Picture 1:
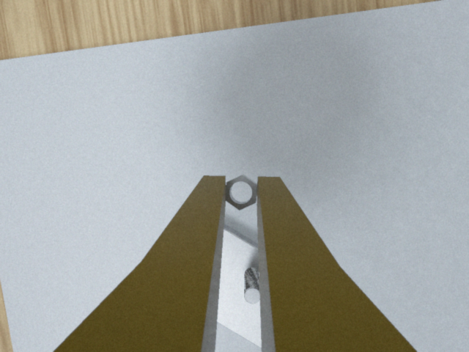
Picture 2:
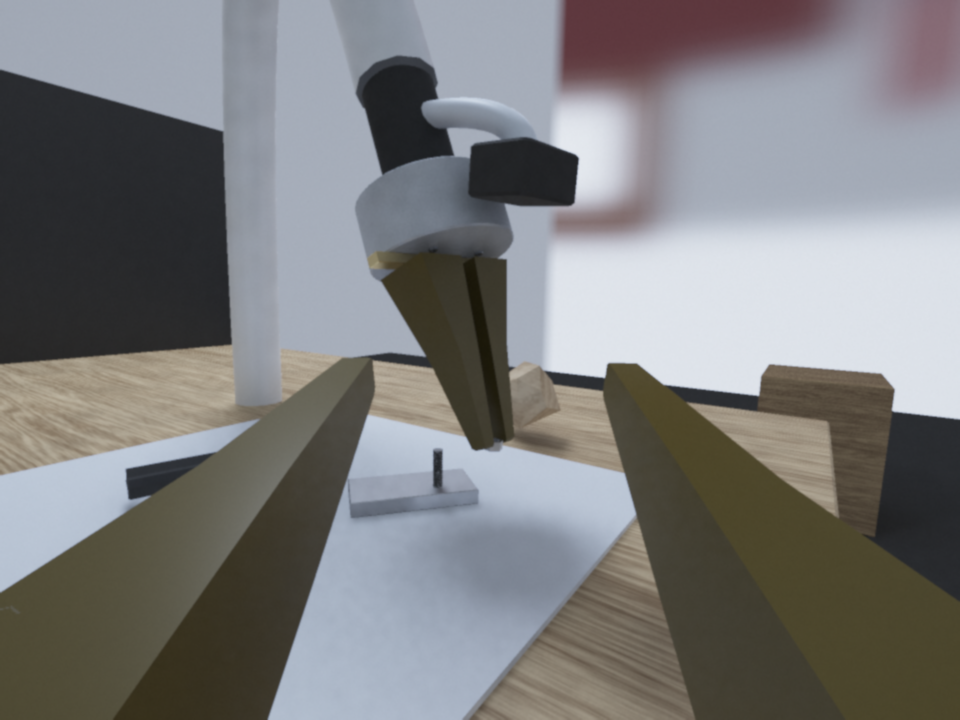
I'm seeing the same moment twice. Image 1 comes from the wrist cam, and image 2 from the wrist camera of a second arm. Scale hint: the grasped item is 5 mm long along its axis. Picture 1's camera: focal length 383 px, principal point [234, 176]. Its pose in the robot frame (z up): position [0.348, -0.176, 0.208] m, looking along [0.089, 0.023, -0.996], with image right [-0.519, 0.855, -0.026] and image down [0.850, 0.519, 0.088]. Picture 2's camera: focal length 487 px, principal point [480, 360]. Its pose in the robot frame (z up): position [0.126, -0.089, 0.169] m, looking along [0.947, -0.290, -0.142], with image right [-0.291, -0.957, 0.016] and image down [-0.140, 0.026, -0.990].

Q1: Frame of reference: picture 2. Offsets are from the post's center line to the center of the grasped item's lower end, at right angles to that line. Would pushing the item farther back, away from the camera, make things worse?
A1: No
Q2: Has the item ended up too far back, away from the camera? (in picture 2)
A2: No
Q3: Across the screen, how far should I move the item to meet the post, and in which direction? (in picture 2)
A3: 30 mm to the left
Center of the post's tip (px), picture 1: [252, 296]
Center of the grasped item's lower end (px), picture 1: [242, 191]
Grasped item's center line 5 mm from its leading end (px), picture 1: [240, 192]
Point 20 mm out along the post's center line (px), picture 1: [253, 322]
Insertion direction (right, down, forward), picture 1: [0.03, -0.09, 1.00]
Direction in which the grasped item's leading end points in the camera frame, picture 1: [0.10, -0.06, 0.99]
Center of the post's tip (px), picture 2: [437, 449]
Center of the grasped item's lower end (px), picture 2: [492, 449]
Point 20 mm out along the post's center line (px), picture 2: [438, 415]
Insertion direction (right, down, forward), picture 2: [-0.02, 0.99, 0.14]
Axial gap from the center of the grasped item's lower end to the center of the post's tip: 8 mm
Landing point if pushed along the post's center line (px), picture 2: [492, 464]
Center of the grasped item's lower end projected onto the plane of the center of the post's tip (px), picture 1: [242, 188]
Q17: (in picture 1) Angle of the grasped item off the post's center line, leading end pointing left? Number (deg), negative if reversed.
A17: -4.0
